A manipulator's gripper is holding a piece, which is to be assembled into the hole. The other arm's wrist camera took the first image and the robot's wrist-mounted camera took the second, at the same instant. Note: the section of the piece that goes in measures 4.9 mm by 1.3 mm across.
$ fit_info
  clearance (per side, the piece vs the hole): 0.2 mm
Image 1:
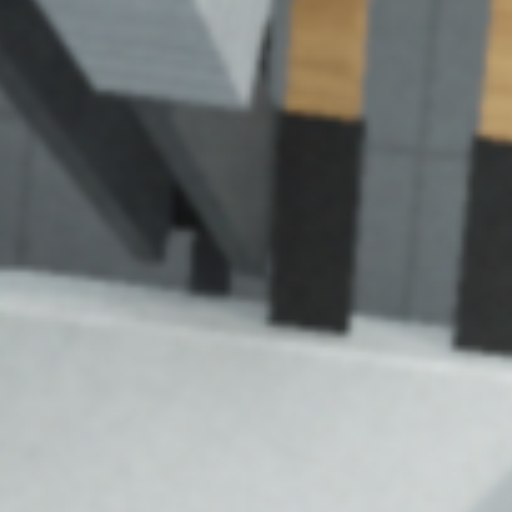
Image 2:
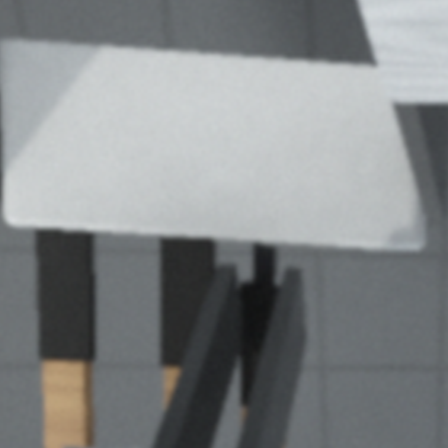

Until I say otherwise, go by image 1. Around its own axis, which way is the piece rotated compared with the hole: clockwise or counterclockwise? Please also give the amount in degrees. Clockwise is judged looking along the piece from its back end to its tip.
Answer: Hard to tell from this view: probably between 8 degrees clockwise and 51 degrees counterclockwise. I'd look again from closer, or from another side.

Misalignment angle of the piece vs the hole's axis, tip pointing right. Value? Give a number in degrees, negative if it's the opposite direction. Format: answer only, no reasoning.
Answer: -1

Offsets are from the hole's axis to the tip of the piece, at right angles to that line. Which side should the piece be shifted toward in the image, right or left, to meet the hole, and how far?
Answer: Left, 10 mm

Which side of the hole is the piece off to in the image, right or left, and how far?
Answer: Right, 10 mm

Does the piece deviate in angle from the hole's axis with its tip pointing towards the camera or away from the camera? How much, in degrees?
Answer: Unclear from this view: probably between 26 degrees towards and 3 degrees away. I'd look again from closer, or from another side.

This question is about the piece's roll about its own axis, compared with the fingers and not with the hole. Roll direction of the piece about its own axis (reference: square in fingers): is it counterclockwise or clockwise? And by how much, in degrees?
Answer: Hard to tell from this view: somewhere between 18 degrees clockwise and 41 degrees counterclockwise. I'd look again from closer, or from another side.
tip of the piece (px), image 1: (209, 297)
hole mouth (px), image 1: (126, 304)
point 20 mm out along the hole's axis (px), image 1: (131, 141)
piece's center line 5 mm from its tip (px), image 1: (211, 257)
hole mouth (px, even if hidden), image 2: (309, 240)
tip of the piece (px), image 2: (264, 244)
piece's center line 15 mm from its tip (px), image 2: (264, 318)
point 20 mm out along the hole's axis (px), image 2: (306, 341)
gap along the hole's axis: 2 mm
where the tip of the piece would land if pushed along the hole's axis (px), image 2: (264, 235)
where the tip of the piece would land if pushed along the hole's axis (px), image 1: (208, 309)
